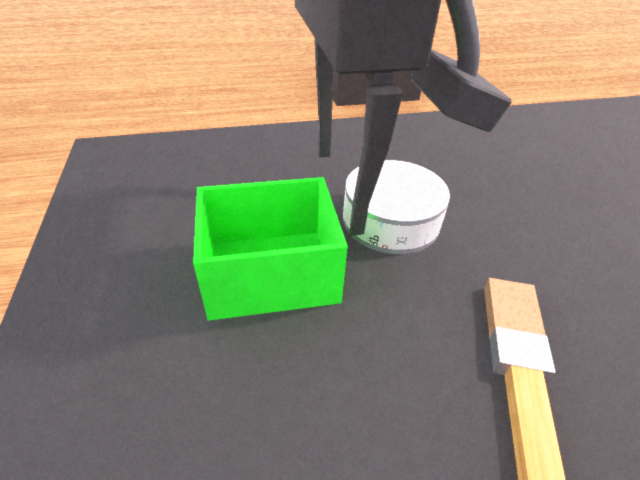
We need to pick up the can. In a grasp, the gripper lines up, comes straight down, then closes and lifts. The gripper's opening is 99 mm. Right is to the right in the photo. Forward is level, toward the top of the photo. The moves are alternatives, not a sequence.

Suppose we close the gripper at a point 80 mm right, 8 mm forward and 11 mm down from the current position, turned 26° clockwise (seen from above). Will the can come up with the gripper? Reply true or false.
false

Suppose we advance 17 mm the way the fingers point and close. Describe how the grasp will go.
The fingers miss it, and close on air.

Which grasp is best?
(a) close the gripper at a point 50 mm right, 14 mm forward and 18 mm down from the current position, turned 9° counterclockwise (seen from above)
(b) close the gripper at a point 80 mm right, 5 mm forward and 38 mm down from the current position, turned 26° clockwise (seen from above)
(a)

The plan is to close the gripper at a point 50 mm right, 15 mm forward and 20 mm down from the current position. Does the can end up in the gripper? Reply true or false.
true

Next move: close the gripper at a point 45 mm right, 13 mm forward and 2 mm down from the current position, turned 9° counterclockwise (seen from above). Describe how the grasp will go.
The fingers miss it, and close on air.

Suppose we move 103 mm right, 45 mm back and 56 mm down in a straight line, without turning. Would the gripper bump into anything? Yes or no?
Yes

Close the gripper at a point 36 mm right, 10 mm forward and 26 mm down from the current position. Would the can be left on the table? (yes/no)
no

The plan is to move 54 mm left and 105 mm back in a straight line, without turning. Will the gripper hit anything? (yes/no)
yes

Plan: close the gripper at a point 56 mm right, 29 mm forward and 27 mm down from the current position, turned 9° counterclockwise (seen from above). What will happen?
A finger hits the can on the way in.

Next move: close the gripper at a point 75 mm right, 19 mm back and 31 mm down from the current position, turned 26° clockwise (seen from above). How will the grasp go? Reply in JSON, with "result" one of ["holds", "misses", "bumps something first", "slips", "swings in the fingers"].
{"result": "bumps something first"}
